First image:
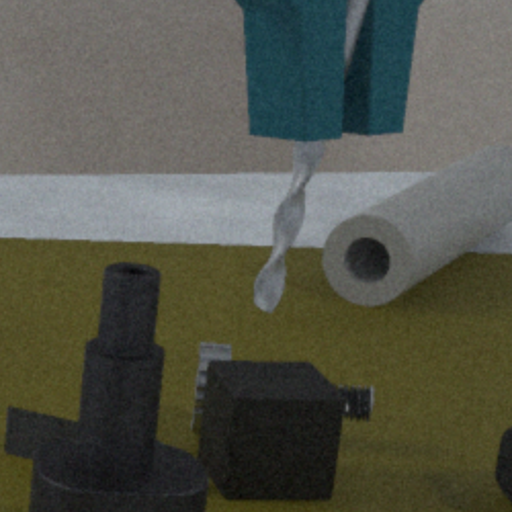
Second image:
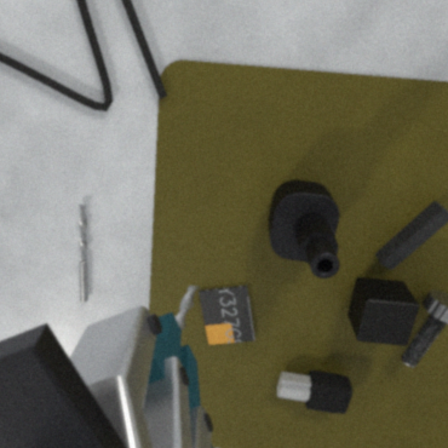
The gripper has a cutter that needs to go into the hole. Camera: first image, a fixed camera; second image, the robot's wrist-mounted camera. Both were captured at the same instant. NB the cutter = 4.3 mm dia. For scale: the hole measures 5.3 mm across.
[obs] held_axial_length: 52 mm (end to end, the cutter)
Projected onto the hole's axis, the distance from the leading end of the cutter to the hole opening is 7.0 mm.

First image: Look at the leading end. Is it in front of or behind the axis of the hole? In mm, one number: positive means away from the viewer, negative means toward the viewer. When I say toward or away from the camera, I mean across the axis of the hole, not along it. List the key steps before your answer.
The first image: leading end at (263, 306), hole at (132, 269)
The second image: leading end at (193, 287), hole at (325, 266)
Let g be the gap along the axis, d the offset away from the first image's camera, and s the offset to the right in the first image
s ≈ 20.8 mm
In the first image it looks -3.7 mm out along the axis: 0.97 g + 0.26 d - 0.01 s = -3.7
In the second image it looks -42.9 mm across the axis (right is positive): 0.73 d - 0.68 s = -42.9
Solving: g = 7.0 mm, d = -39.4 mm
Final answer: -39.4
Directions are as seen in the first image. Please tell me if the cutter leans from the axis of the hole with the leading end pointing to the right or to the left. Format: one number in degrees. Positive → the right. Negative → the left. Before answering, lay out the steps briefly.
Leading end at (263, 306)
30 mm back along its center line: (319, 113)
If it were straight, that would be at (287, 104)
The difference has a component of 31.4 px to the right
At about 7.23 px/mm, that's 31.4 / 7.23 = 4.3 mm
Its tail end leans asin(4.3 / 30) = 8° that way, so its leading end points to the left
Final answer: -8
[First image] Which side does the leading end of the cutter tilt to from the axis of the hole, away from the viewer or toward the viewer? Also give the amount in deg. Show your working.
If it were straight, the cutter would be seen about 74° from end-on
It's seen about 69° from end-on
Its tail end leans 74 - 69 = 5° toward the viewer, so its leading end points away from the viewer
Final answer: Away, 5°
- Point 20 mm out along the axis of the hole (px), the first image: (144, 153)
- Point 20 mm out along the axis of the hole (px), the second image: (336, 296)
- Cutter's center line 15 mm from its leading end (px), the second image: (182, 314)
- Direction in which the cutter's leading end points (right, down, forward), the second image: [0.25, -0.52, 0.82]
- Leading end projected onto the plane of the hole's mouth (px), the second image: (195, 278)
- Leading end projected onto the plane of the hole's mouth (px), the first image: (257, 351)
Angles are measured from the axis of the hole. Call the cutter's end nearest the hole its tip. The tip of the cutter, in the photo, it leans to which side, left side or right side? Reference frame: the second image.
right
